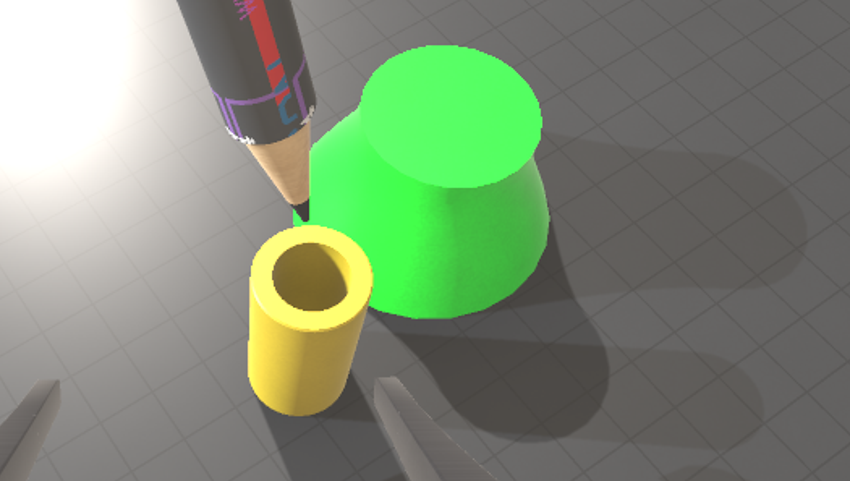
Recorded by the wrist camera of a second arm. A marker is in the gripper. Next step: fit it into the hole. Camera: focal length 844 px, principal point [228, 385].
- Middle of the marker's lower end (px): [306, 219]
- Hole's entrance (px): [312, 276]
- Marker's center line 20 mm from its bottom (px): [277, 131]
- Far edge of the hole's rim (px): [316, 242]
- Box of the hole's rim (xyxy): [272, 242, 352, 311]
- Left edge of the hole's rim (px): [272, 271]
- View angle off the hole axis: 31°
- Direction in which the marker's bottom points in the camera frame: [0.29, 0.49, 0.82]
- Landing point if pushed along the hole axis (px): [298, 282]
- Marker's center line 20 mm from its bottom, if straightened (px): [316, 139]

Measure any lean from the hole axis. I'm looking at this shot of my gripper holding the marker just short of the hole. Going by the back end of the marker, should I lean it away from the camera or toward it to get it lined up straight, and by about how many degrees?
Toward the camera, 4°

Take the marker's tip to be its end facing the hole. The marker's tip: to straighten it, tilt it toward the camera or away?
Away, by 4°.

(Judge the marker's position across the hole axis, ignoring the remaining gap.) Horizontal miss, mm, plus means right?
-2.5 mm

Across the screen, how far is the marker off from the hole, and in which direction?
2.5 mm to the left

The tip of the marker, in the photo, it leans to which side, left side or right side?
right

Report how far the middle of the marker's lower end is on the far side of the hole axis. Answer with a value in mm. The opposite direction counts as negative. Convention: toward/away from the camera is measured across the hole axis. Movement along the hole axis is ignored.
-1.7

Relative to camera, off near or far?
Near
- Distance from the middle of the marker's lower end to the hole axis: 3.0 mm
